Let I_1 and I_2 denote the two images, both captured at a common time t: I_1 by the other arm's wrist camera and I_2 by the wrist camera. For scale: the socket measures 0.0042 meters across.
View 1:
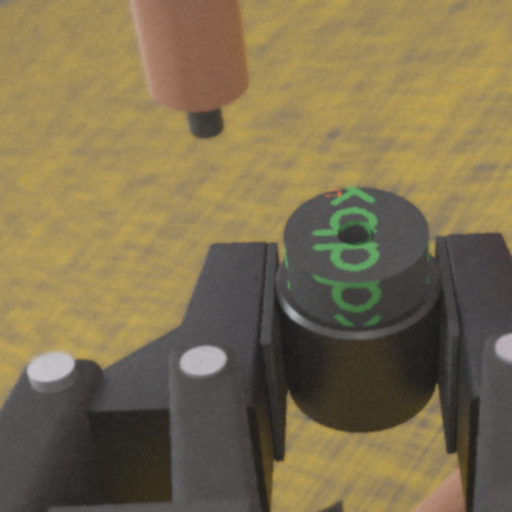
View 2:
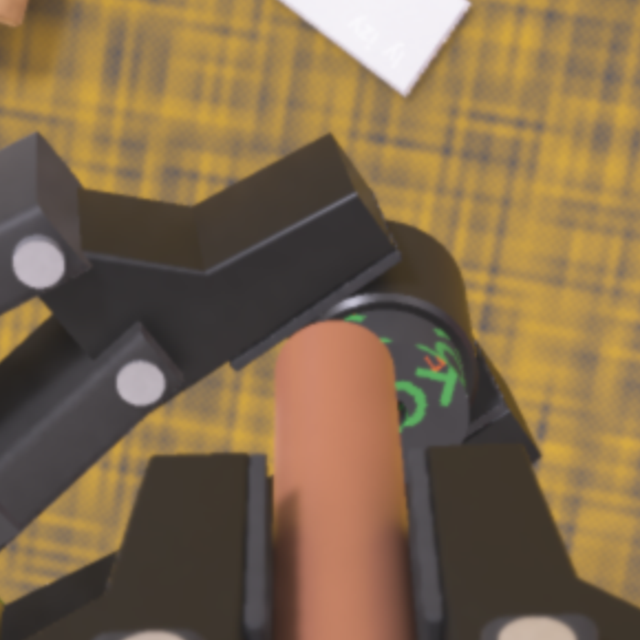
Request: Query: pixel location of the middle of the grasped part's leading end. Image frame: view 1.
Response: [206, 129]
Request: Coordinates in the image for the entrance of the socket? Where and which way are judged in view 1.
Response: [356, 232]
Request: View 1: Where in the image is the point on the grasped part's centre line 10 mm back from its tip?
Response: [192, 41]
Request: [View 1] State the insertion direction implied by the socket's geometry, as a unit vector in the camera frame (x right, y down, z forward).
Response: [0.00, 0.66, 0.75]
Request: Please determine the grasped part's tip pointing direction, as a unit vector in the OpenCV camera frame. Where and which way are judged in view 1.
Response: [0.00, 0.66, 0.75]
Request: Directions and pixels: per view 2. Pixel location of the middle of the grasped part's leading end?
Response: [333, 342]
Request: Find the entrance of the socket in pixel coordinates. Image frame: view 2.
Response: [386, 416]
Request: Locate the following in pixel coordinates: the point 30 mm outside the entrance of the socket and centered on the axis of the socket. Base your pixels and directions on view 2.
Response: [401, 602]
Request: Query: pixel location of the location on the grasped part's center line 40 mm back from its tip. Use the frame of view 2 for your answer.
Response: [344, 623]
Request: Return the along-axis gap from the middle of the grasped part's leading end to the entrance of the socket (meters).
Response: 0.012 m
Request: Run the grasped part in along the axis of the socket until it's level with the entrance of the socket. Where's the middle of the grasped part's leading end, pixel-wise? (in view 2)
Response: [331, 280]
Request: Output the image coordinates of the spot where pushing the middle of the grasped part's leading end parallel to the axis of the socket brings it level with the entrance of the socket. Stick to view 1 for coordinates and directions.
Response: [221, 216]
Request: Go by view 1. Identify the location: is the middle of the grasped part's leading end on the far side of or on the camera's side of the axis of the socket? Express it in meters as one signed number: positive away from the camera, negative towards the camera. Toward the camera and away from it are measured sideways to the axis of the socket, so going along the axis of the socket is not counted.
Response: 0.005
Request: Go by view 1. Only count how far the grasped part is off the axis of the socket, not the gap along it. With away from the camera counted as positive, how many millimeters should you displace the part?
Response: -5 mm
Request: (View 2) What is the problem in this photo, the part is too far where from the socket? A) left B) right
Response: A
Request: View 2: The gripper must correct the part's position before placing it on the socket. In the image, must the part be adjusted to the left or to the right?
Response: To the right
